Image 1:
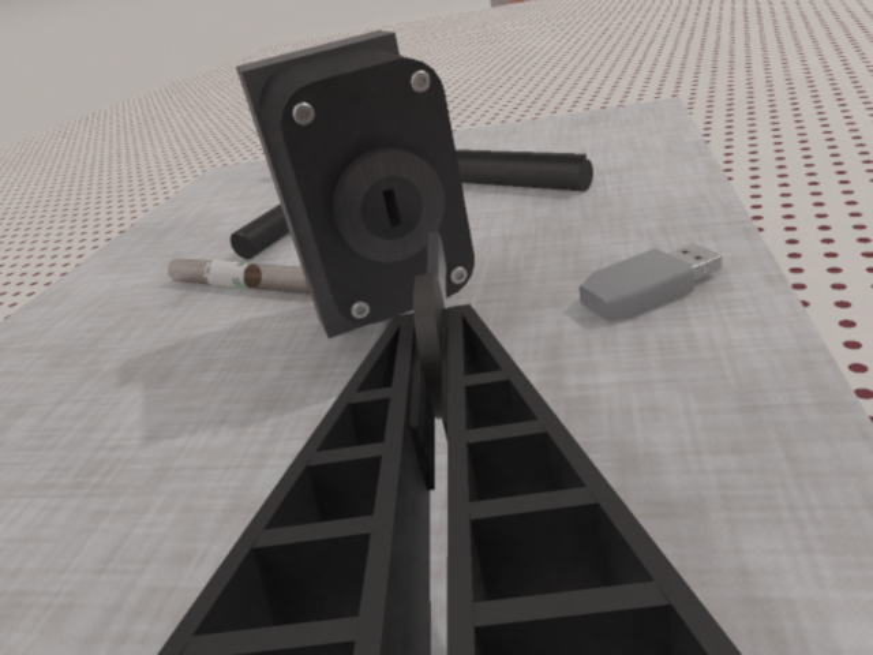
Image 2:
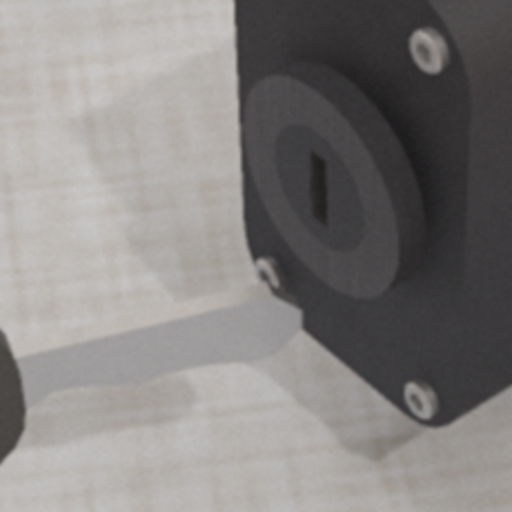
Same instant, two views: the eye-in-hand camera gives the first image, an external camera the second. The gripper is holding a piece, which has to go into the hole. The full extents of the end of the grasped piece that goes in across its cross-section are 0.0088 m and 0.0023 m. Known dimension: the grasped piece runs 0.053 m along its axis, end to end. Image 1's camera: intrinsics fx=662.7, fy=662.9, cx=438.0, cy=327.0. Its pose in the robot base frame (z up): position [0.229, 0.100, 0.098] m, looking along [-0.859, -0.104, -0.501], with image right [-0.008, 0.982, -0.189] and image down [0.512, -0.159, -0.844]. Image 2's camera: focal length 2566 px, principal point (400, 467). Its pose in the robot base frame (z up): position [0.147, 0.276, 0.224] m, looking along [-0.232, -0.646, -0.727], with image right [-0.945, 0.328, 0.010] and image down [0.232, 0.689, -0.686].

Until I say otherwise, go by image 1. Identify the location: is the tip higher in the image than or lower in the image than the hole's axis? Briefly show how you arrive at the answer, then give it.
Tip at (437, 244), hole at (392, 208)
Gap along the axis ≈ 8.2 mm
Pushed straight in, it lands at (425, 234)
Its miss has a component of 29.2 px down in the image
Scale that way ≈ 4.16 px/mm
Offset = 29.2 / 4.16 = 7.0 mm
So: Lower
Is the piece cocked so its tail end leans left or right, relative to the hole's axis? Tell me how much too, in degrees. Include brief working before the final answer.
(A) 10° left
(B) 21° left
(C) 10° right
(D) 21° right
Tip at (437, 244)
50 mm back along its center line: (436, 373)
If it were straight, that would be at (545, 340)
The difference has a component of 100.9 px left
At about 5.69 px/mm, that's 100.9 / 5.69 = 17.7 mm
Its tail end leans asin(17.7 / 50) = 21° that way, so its tip points right
So: B
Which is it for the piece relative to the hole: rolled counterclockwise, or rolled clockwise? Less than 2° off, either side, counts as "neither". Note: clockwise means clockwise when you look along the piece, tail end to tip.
neither
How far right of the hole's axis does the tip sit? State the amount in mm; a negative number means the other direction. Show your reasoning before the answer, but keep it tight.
Tip at (437, 244), hole at (392, 208)
Gap along the axis ≈ 8.2 mm
Pushed straight in, it lands at (425, 234)
Its miss has a component of 32.3 px right
Scale that way ≈ 4.11 px/mm
Offset = 32.3 / 4.11 = 7.9 mm
So: 7.9
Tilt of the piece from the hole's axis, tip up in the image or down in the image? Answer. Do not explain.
Up
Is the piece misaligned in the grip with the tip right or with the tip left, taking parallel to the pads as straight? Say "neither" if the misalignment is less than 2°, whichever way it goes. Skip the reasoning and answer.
neither
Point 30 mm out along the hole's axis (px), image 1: (439, 250)
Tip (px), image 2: (298, 312)
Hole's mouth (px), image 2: (319, 188)
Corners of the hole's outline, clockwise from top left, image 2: (310, 149), (326, 161), (327, 227), (311, 215)
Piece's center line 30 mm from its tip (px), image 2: (20, 380)
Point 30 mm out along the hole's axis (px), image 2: (89, 314)
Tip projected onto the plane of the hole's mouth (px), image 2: (357, 278)
